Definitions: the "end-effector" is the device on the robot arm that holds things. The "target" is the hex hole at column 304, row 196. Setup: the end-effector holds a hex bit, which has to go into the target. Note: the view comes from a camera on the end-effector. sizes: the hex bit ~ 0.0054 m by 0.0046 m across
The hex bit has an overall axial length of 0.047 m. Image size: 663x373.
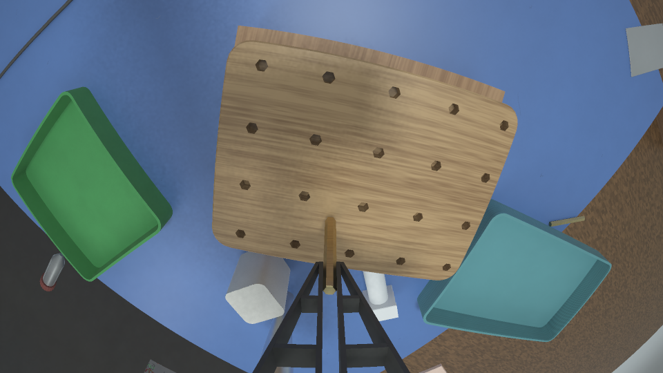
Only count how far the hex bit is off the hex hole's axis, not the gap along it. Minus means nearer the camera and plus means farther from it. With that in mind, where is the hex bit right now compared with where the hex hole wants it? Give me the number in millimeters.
+11.5 mm
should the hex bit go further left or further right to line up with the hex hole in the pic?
further left
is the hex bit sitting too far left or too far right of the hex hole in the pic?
too far right
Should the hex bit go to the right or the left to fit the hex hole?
It should go to the left.
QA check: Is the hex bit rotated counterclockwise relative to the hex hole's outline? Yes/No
Yes
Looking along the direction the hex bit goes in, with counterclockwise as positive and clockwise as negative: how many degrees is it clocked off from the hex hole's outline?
12°
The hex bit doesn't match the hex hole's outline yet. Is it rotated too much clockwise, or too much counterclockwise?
It's rotated too much counterclockwise.
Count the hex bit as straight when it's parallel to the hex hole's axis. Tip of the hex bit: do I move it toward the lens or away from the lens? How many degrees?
Away from the lens, 4°
